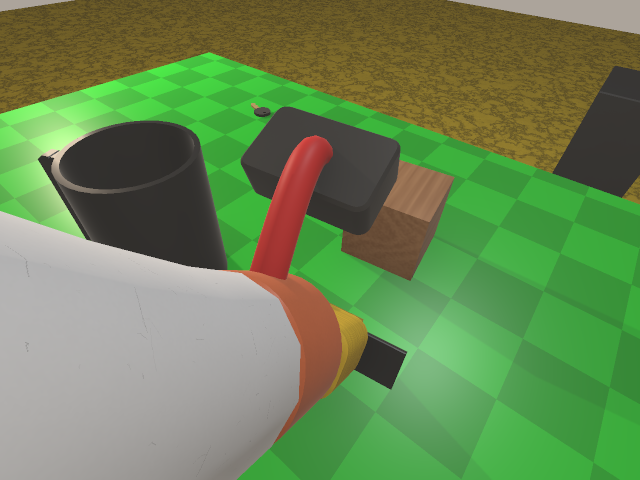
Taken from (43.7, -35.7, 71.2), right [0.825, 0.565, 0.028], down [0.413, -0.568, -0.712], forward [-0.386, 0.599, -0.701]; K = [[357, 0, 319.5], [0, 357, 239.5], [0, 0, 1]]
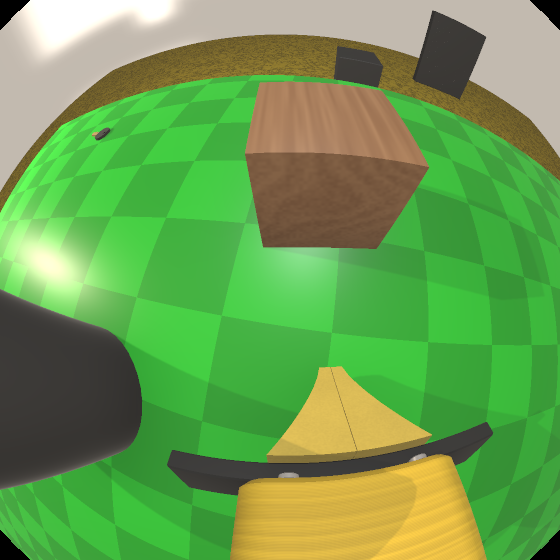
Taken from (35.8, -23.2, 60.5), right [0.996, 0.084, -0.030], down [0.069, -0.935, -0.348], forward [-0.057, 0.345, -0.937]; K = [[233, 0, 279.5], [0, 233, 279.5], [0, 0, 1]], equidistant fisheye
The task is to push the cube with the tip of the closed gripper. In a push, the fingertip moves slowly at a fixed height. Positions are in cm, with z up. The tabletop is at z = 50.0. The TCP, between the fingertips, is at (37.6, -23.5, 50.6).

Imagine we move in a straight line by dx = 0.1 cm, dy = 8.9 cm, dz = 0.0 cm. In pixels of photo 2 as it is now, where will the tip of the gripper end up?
(333, 199)

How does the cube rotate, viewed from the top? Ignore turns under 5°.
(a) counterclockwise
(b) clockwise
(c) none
a

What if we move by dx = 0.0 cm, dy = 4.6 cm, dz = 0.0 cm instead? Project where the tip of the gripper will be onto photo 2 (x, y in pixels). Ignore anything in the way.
(332, 271)
